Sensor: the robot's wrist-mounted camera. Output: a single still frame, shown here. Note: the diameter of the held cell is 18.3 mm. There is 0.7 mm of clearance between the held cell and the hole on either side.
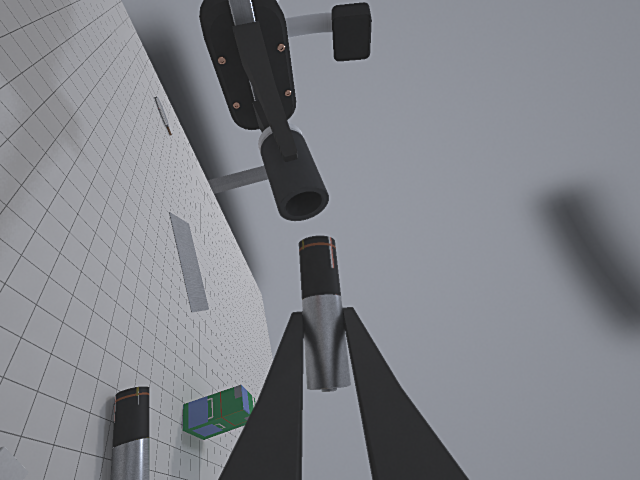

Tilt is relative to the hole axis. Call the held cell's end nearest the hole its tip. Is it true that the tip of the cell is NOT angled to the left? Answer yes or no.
yes
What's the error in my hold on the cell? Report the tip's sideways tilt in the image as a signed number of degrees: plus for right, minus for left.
14°
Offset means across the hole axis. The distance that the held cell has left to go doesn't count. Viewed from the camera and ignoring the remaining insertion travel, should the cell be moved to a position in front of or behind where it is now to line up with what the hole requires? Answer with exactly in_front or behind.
in_front
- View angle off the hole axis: 54°
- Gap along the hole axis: 20 mm
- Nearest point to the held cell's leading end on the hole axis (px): (316, 236)
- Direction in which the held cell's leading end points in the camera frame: [-0.08, -0.91, 0.41]
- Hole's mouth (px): (304, 205)
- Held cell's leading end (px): (316, 242)
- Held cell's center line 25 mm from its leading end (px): (321, 291)
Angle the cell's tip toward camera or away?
away
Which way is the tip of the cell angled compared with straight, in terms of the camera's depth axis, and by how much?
Toward the camera, 6°
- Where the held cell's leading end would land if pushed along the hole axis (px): (305, 211)
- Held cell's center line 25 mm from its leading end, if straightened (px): (333, 287)
